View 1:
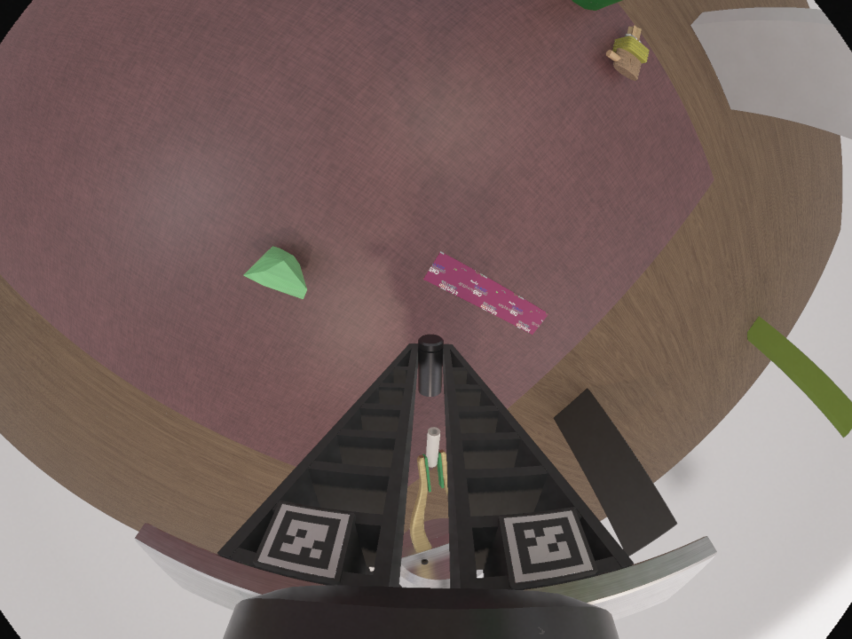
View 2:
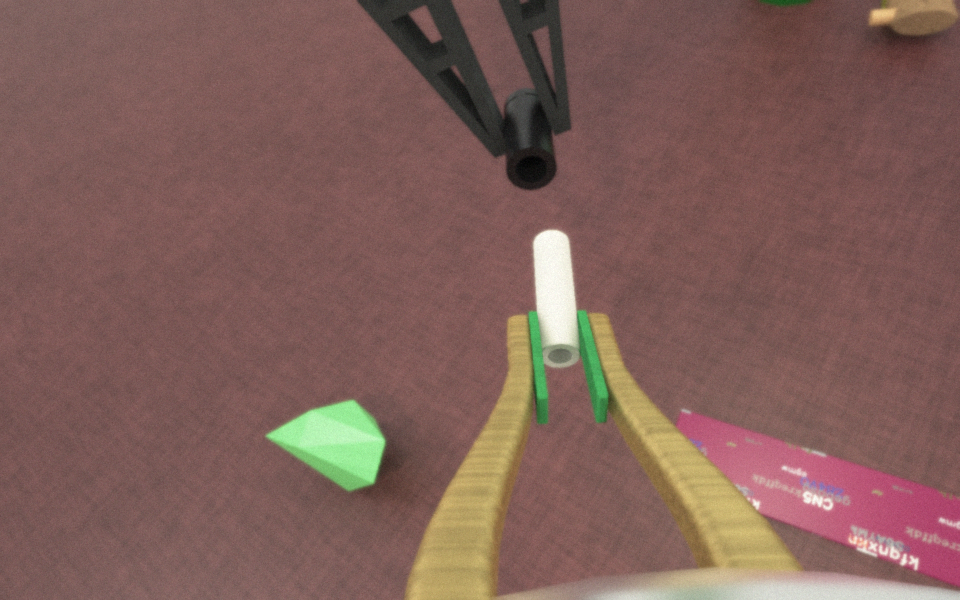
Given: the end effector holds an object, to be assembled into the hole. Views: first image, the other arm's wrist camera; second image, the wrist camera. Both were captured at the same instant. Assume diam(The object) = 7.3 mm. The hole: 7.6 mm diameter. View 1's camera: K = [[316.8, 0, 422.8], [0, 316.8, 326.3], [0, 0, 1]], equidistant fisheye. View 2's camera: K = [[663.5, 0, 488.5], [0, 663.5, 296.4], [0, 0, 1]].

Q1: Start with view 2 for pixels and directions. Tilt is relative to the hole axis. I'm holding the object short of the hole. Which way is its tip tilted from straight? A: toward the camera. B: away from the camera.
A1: A
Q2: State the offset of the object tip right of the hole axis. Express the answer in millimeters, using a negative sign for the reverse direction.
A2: 2.7
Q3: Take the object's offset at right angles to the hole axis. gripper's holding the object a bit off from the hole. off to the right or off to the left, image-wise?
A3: to the right
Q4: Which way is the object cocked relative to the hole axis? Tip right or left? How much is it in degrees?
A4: 1° right
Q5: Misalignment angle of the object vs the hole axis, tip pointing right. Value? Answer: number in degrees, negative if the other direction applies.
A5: 1
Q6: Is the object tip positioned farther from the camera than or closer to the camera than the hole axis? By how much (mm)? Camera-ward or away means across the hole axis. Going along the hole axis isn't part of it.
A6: 1.1 mm closer
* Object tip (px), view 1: (434, 431)
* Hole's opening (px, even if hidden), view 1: (429, 389)
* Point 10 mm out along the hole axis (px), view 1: (429, 404)
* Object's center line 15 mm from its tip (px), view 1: (432, 448)
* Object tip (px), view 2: (551, 243)
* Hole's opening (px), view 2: (531, 169)
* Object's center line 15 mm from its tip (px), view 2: (555, 297)
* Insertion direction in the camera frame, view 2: [0.00, -0.70, 0.71]
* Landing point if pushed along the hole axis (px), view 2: (542, 164)
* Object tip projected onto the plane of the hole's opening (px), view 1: (435, 390)
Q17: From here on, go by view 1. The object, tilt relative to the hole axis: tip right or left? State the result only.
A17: Right
